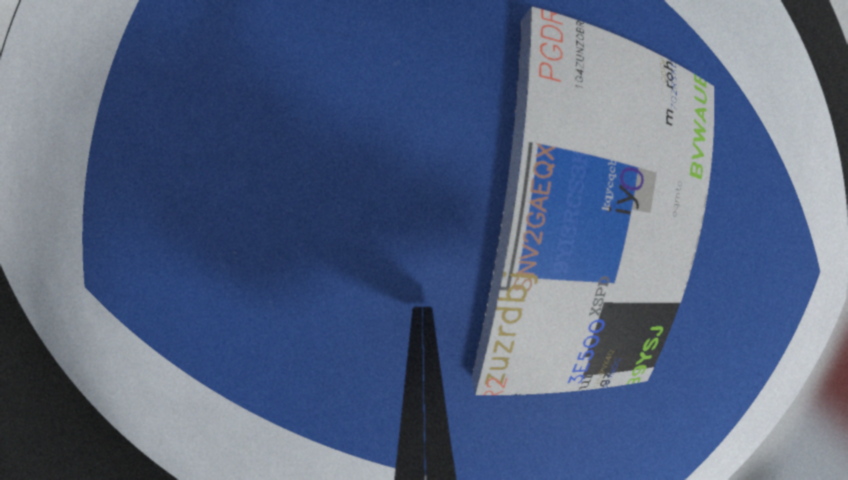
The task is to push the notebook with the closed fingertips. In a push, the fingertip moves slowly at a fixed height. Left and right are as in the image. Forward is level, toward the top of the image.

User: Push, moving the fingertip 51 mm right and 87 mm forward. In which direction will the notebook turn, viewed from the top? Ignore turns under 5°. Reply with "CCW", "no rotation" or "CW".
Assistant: CW

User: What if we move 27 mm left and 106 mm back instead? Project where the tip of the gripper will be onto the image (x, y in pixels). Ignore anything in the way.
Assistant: [376, 466]

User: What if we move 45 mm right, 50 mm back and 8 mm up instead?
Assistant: [520, 410]

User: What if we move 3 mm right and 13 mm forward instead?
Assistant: [430, 278]

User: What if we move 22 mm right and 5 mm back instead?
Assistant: [478, 322]

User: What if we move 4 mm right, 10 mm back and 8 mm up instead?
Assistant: [434, 344]
